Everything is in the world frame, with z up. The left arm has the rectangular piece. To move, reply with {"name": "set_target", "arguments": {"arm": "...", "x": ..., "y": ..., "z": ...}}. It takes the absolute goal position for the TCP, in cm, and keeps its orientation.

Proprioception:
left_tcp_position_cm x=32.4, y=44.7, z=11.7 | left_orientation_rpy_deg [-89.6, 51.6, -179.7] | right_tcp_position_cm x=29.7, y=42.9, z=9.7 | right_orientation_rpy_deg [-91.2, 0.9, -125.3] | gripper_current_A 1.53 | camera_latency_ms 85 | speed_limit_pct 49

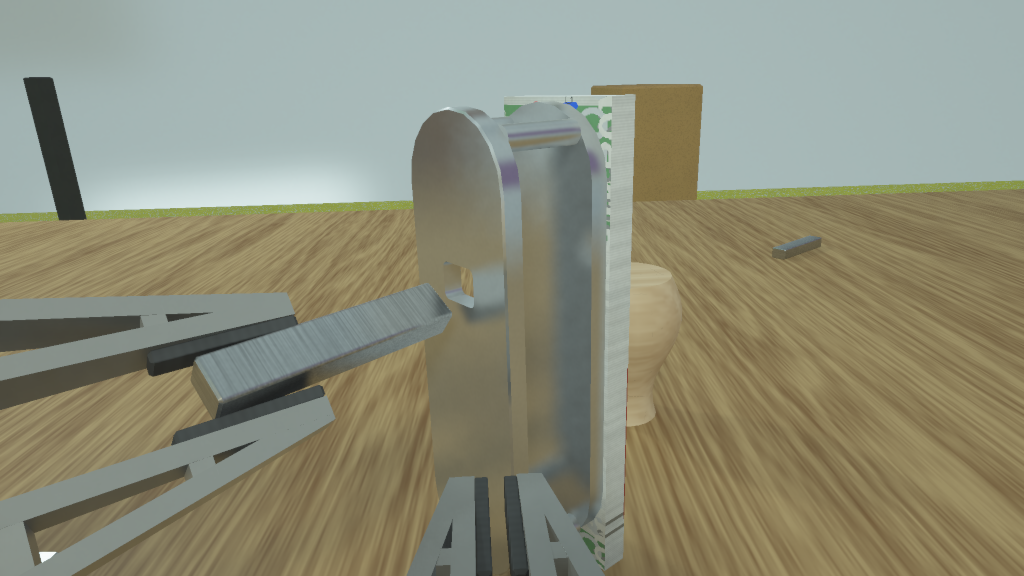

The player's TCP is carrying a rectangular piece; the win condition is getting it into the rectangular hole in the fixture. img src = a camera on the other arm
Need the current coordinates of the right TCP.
x=29.7, y=42.9, z=9.7

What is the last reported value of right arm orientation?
[-91.2, 0.9, -125.3]

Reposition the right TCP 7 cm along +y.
{"name": "set_target", "arguments": {"arm": "right", "x": 29.7, "y": 49.9, "z": 9.7}}
